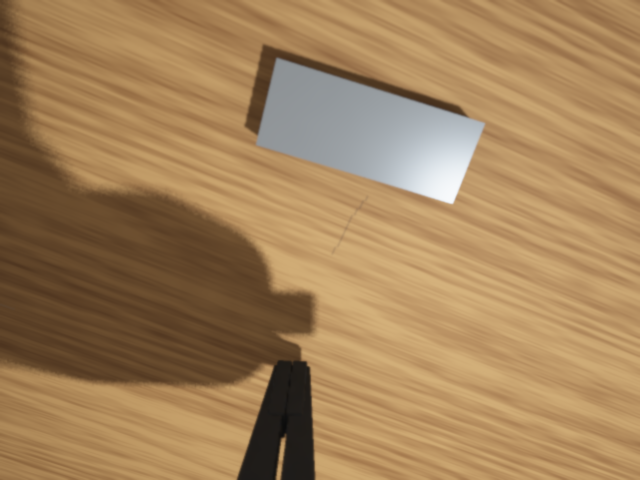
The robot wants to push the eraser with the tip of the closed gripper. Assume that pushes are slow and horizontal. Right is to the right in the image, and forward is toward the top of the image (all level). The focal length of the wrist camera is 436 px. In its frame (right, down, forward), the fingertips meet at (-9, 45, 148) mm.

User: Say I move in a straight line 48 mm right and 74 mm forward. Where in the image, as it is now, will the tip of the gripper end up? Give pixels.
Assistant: (459, 150)

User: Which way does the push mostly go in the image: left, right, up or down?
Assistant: up

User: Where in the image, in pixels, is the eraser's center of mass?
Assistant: (367, 131)

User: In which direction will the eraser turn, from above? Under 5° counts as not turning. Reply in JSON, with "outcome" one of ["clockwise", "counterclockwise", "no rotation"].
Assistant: {"outcome": "counterclockwise"}

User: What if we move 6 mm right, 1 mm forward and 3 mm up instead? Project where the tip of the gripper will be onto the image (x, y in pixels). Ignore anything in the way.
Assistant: (310, 376)

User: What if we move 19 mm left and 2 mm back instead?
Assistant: (237, 375)

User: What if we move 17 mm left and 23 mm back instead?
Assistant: (246, 423)
